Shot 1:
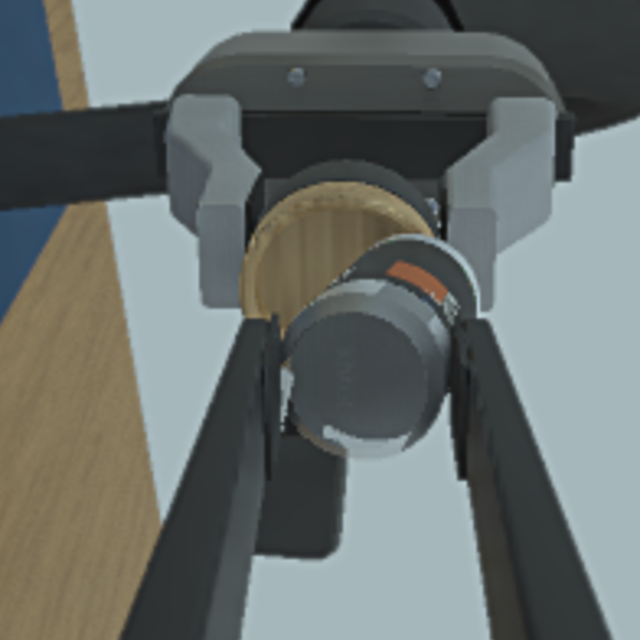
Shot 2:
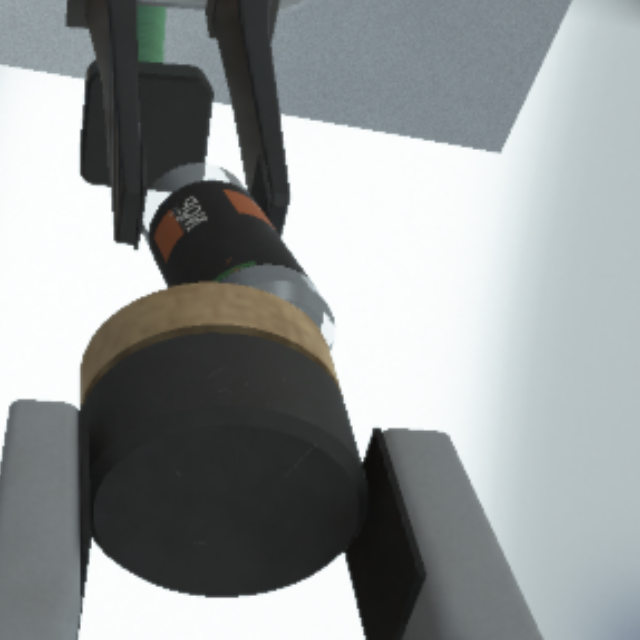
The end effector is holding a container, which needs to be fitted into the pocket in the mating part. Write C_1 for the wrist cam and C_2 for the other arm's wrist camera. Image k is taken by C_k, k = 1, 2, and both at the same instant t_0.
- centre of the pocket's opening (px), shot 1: (340, 294)
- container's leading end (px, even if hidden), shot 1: (414, 296)
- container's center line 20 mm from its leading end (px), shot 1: (393, 327)
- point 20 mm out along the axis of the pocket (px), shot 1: (333, 344)
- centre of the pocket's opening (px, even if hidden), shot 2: (204, 376)
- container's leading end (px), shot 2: (273, 347)
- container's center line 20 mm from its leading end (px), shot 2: (233, 280)
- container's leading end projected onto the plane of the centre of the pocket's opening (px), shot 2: (286, 407)
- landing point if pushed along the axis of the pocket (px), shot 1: (414, 268)
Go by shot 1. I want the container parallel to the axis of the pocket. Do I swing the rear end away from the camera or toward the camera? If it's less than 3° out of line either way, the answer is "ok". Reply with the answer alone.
away
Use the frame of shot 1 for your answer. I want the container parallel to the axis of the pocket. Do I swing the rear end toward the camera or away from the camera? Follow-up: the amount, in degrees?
9.2° away
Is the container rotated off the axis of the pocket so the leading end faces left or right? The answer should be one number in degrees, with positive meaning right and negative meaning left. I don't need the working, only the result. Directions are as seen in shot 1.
9.7
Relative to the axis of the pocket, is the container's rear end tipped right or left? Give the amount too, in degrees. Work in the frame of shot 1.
9.7° left
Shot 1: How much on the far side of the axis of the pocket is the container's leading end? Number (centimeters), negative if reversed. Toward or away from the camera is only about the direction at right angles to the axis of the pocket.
-0.6
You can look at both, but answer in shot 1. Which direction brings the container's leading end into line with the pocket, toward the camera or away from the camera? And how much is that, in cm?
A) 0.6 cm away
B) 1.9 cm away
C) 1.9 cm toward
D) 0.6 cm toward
A
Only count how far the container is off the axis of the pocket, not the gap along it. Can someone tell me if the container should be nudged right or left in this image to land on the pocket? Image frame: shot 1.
It should be nudged left.
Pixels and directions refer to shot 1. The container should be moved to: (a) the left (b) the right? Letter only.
a
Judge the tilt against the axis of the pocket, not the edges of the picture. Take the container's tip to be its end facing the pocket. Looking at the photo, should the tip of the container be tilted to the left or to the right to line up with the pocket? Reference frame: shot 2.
To the left.
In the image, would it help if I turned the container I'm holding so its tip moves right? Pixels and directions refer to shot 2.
No
